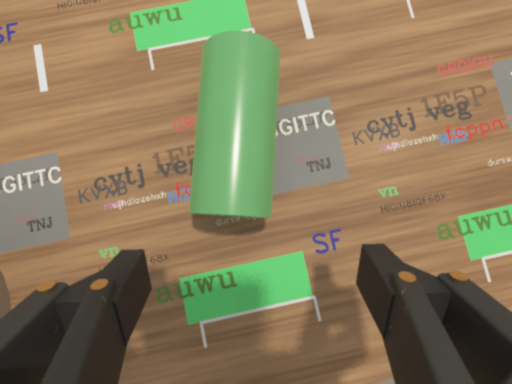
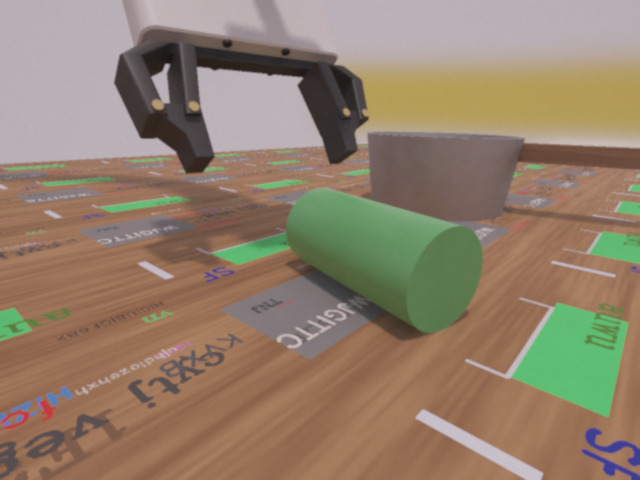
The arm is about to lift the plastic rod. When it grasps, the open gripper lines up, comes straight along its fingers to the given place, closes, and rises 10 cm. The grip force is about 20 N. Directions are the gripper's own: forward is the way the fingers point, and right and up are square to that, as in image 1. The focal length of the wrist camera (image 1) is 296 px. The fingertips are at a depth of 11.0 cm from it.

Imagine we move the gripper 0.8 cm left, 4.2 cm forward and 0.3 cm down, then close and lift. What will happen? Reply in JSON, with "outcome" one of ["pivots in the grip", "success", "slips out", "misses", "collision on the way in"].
{"outcome": "success"}

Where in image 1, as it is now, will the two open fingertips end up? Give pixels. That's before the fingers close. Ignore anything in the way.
(160, 220) and (314, 216)

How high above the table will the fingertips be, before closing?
1.4 cm

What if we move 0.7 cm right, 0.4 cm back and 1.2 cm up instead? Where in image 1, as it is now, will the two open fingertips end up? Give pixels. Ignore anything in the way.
(159, 248) and (388, 242)

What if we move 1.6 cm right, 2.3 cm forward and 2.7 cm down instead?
(206, 283) and (368, 279)

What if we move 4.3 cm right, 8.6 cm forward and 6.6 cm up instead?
(257, 68) and (400, 66)

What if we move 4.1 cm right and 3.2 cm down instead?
(261, 329) and (447, 324)

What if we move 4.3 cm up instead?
(126, 159) and (375, 154)

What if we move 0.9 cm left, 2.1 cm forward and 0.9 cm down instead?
(145, 256) and (320, 252)

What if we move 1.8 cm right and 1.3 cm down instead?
(201, 296) and (401, 291)
